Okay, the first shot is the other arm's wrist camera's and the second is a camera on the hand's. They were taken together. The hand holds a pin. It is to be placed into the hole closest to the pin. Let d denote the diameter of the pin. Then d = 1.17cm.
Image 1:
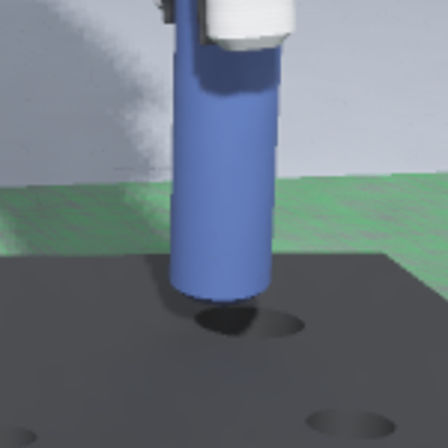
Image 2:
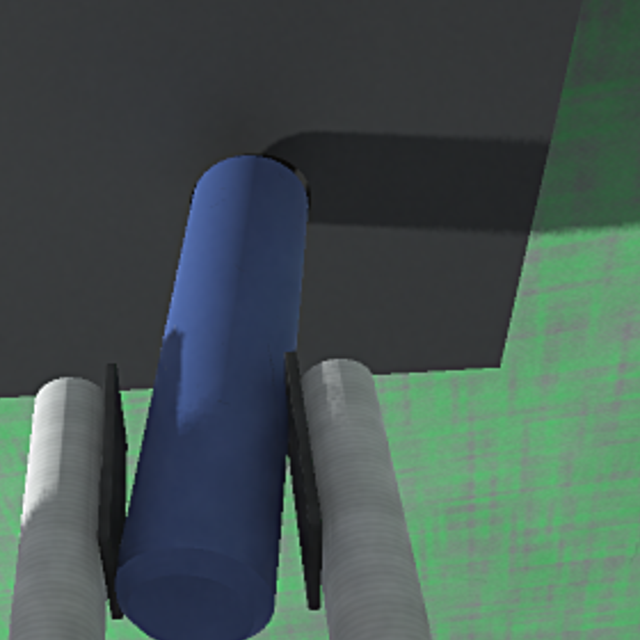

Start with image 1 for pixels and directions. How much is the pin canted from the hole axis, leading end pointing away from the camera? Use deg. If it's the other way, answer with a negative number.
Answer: 9
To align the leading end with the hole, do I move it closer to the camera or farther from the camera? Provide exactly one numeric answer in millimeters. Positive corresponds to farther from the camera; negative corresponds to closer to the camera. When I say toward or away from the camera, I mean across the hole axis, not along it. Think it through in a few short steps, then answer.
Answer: Image 1: leading end at (219, 288), hole at (249, 321)
Image 2: leading end at (250, 198), hole at (250, 204)
Let g be the gap along the axis, d the offset away from image 1's camera, and s the offset to the right in image 1
s ≈ -3.7 mm
In image 1 it looks 3.6 mm out along the axis: 0.96 g + 0.28 d = 3.6
In image 2 it looks 0.1 mm across the axis (right is positive): 0.93 d - 0.37 s = 0.1
Solving: g = 4.1 mm, d = -1.4 mm
=> 1.4
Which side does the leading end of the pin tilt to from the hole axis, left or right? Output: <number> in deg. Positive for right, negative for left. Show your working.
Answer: Leading end at (219, 288)
20 mm back along its center line: (225, 124)
If it were straight, that would be at (230, 117)
The difference has a component of 4.8 px left
At about 8.96 px/mm, that's 4.8 / 8.96 = 0.5 mm
Its rear end leans asin(0.5 / 20) = 1° that way, so its leading end points right
=> 1
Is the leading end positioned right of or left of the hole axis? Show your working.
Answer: Leading end at (219, 288), hole at (249, 321)
Gap along the axis ≈ 4.1 mm
Pushed straight in, it lands at (217, 322)
Its miss has a component of 32.0 px left
Scale that way ≈ 8.55 px/mm
Offset = 32.0 / 8.55 = 3.7 mm
=> left
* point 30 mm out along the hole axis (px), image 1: (267, 64)
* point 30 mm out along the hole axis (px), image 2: (272, 411)
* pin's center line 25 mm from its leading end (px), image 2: (227, 359)
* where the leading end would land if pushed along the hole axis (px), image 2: (248, 174)
